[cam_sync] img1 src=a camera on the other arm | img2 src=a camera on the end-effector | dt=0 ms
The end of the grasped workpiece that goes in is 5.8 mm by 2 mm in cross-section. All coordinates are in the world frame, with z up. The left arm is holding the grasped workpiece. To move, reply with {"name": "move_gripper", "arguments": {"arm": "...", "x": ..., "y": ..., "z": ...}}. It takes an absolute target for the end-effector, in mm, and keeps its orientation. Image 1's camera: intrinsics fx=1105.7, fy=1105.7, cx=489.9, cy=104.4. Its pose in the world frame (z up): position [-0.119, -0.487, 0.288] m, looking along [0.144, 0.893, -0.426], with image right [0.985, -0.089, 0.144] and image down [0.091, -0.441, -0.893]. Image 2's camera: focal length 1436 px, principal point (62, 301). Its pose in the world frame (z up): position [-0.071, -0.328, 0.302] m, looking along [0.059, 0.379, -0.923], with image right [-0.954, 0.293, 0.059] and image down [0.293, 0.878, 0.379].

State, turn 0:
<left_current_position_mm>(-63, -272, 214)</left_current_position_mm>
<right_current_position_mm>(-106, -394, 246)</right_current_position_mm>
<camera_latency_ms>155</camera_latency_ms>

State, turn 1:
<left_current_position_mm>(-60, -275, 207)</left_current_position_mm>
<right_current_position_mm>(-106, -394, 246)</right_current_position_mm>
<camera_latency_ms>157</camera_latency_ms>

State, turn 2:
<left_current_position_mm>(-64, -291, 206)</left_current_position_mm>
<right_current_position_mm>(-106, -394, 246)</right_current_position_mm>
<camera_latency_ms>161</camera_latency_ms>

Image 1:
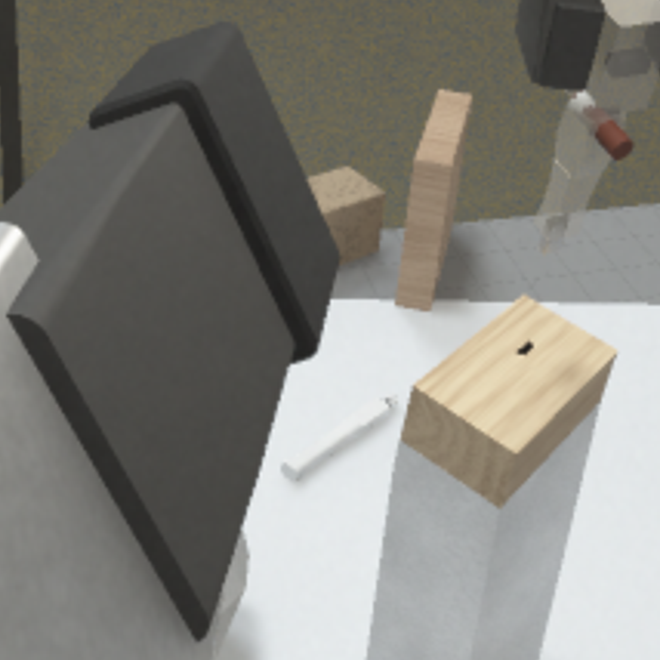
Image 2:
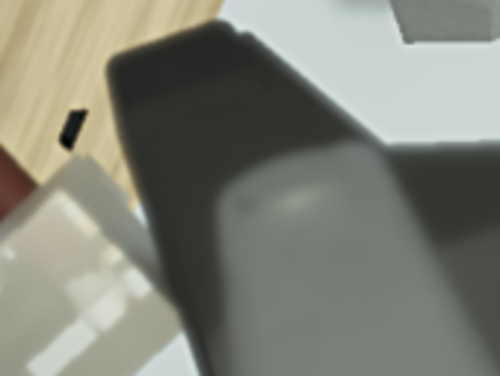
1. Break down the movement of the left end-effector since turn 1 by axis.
(-4, -16, -1)

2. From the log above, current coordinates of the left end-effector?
(-64, -291, 206)
